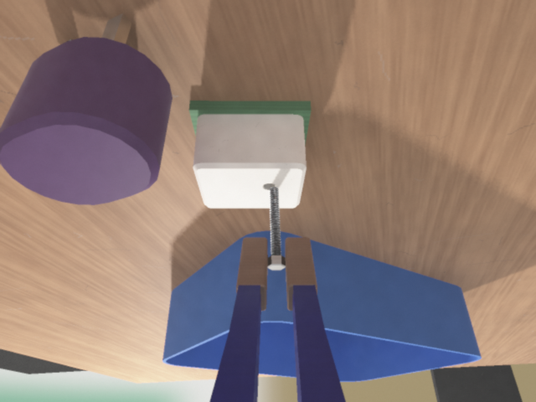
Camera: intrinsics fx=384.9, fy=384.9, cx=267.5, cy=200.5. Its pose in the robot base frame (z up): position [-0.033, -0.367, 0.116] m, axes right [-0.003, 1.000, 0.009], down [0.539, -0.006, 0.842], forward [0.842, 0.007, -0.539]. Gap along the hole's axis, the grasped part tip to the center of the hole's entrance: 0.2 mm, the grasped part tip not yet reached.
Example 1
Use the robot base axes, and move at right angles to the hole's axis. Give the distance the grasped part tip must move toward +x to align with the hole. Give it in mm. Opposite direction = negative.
-1

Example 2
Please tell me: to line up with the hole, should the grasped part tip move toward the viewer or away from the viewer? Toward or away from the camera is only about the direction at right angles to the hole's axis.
toward

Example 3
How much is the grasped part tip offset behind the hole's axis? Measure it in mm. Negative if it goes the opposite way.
1

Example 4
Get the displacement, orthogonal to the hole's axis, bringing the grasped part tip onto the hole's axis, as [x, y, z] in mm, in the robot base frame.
[-1.3, -2.0, 0.1]

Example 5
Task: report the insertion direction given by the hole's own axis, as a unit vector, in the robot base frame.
[-0.11, 0.00, -0.99]

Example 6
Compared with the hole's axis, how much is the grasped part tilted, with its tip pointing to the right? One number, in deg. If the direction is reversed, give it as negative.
-1
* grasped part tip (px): (273, 188)
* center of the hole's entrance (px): (269, 186)
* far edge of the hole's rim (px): (269, 189)
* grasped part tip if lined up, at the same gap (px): (269, 187)
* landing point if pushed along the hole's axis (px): (273, 188)
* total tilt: 1 degree
